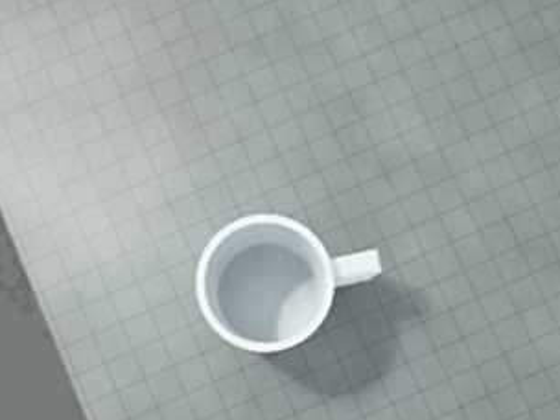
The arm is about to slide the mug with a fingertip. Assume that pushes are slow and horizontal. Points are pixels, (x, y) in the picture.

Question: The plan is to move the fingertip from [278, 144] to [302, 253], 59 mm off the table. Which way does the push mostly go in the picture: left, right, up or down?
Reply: down

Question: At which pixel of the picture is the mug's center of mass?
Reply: [276, 287]

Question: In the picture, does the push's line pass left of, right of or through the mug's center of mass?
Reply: Right of it

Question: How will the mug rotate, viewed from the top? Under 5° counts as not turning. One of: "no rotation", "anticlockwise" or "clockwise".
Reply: clockwise
